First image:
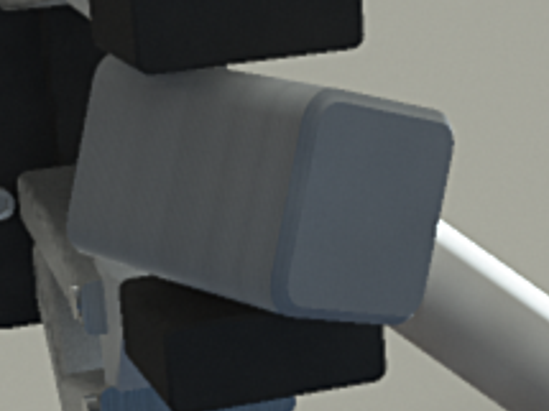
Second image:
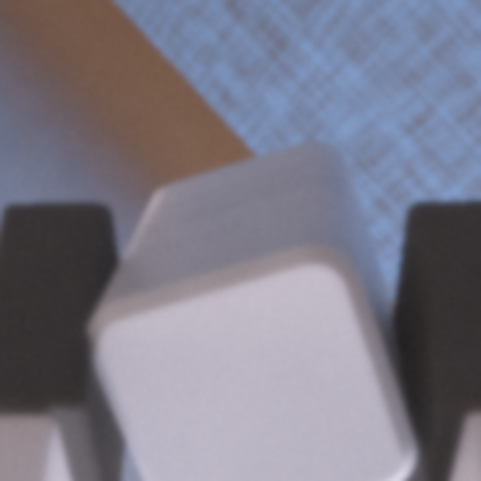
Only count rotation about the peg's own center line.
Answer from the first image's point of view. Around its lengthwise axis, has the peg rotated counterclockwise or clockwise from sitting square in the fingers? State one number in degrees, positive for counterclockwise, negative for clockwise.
-19
